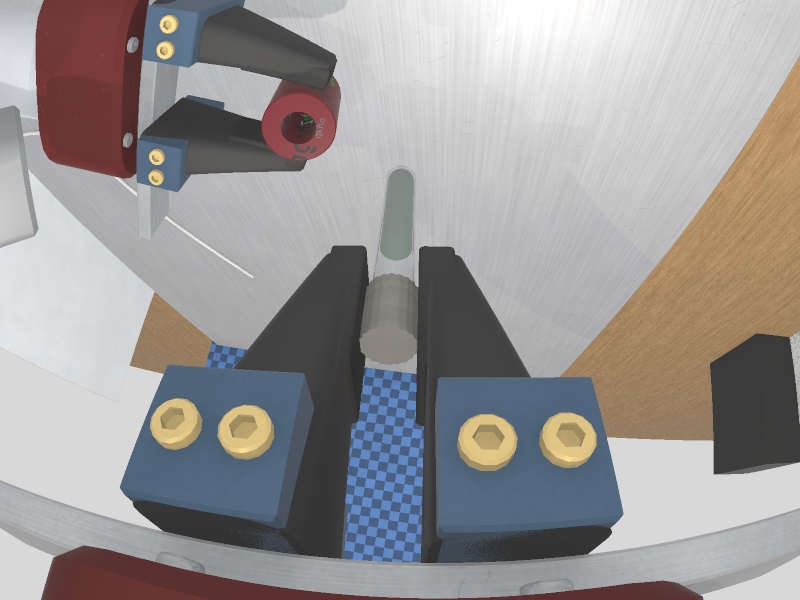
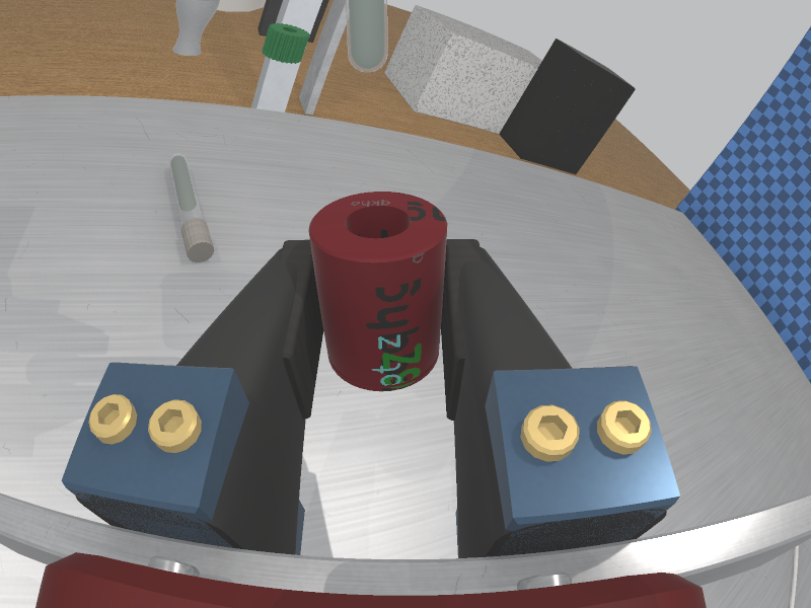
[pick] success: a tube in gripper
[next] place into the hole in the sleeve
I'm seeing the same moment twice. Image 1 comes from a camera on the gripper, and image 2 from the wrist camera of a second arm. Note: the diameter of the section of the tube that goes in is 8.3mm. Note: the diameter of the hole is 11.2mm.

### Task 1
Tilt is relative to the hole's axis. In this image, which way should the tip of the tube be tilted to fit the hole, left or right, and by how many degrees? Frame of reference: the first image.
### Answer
Left, 6 degrees
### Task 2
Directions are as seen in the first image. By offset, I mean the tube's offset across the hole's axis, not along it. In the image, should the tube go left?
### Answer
Yes
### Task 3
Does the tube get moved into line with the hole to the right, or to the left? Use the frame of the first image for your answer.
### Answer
left
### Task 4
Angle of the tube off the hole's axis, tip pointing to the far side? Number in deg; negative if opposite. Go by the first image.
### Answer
1
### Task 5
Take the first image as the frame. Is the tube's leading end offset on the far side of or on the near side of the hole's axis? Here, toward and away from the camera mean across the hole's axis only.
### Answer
far side
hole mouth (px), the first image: (298, 128)
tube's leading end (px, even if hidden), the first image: (401, 173)
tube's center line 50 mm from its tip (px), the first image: (392, 294)
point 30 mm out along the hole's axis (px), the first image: (284, 174)
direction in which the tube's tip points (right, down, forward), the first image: [0.04, -0.69, 0.72]
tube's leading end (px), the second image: (368, 71)
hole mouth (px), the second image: (377, 221)
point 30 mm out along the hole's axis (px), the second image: (372, 42)
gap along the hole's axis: 19.5 mm
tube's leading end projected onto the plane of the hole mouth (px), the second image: (371, 153)
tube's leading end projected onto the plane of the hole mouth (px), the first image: (397, 143)
